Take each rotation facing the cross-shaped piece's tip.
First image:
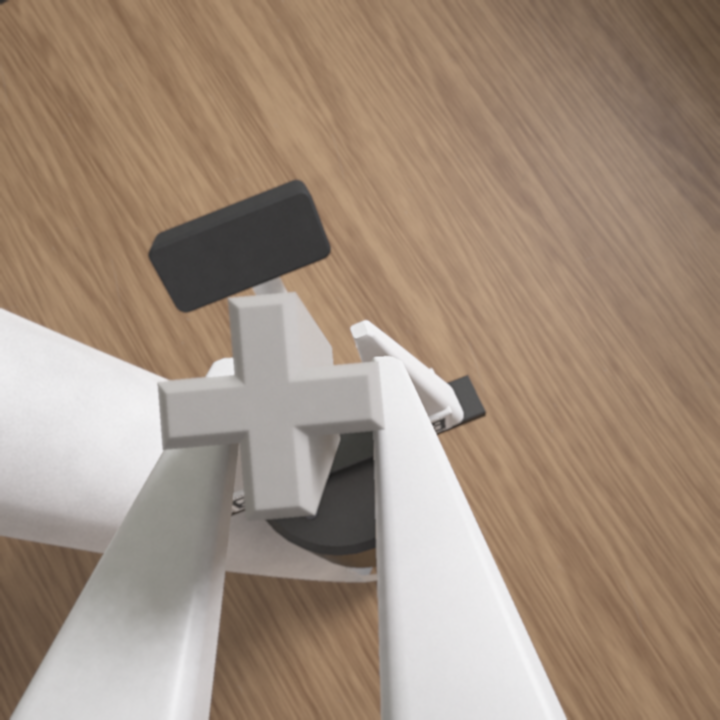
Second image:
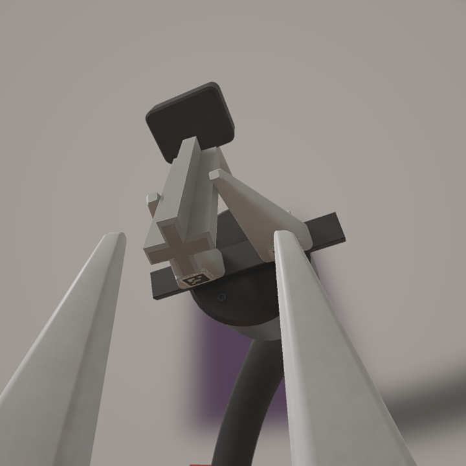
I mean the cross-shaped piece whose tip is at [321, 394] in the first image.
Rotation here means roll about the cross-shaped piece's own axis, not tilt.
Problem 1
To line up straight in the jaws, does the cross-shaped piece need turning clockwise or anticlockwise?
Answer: Anticlockwise
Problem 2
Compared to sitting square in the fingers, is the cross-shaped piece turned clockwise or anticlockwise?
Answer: Clockwise
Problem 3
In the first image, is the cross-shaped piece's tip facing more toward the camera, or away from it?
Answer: Away
